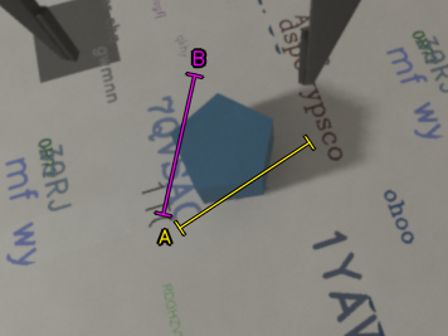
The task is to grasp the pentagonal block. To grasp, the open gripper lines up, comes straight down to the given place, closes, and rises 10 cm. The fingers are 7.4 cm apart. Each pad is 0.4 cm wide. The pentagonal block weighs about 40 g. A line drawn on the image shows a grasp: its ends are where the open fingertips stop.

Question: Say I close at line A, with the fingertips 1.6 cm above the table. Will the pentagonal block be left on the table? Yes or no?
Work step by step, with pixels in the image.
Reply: Open fingertips: (179, 228) and (309, 142)
Way in: clear.
The fingers overlap it by 1.1 cm from their tips.
They meet a corner or a slope.
That's too steep for friction to hold.
Answer: Yes
